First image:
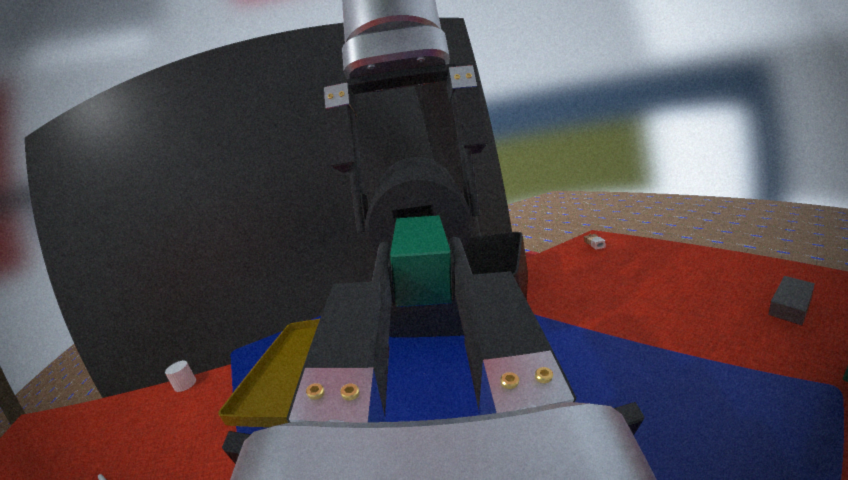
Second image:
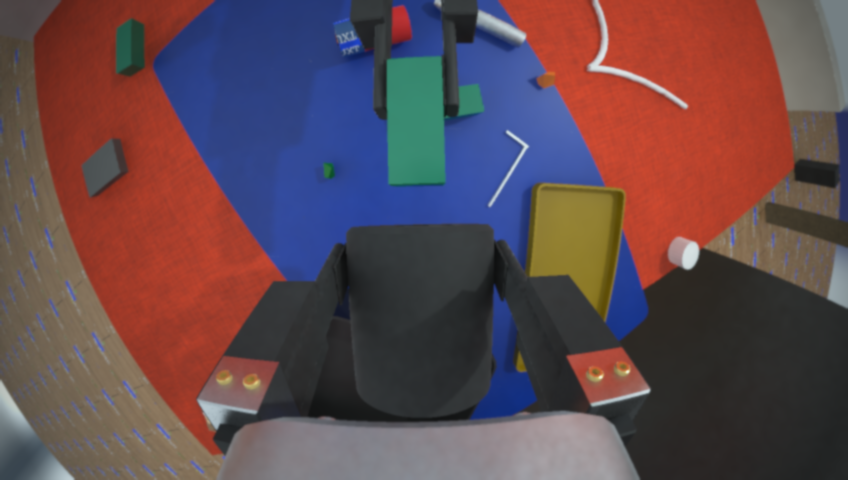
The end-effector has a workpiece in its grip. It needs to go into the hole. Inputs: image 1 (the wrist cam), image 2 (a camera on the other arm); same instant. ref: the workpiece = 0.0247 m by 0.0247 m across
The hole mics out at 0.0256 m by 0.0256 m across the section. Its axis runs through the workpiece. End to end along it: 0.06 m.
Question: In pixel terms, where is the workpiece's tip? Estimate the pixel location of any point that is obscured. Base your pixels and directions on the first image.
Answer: [419, 236]
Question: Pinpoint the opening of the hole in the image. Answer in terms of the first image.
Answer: [414, 226]
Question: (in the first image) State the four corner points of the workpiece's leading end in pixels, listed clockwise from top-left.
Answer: [397, 219], [437, 216], [439, 253], [401, 256]
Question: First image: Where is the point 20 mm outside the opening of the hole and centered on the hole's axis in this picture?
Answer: [415, 238]
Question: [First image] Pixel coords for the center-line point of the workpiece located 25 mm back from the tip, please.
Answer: [420, 251]
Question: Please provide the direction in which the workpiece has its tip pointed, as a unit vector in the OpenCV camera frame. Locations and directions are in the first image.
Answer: [-0.03, -0.32, 0.95]
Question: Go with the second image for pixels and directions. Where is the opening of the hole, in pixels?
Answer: [424, 225]
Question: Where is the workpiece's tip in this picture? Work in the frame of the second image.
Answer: [419, 185]
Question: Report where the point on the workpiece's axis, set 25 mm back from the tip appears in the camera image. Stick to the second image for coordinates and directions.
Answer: [417, 133]
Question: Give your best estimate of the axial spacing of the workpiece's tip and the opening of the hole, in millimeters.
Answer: 19
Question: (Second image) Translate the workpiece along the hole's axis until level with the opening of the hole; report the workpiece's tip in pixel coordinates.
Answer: [419, 225]
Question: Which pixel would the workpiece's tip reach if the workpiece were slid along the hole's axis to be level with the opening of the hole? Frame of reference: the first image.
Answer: [418, 225]
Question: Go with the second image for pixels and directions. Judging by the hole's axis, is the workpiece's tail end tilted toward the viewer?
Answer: yes
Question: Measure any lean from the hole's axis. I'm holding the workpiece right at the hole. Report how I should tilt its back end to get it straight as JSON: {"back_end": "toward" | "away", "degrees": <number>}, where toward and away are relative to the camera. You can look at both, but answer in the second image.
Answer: {"back_end": "away", "degrees": 4}
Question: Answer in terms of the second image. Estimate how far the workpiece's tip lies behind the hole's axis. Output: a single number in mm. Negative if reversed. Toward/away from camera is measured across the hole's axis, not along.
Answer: 0
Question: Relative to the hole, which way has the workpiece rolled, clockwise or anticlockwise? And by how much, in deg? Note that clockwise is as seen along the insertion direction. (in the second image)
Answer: 4° clockwise
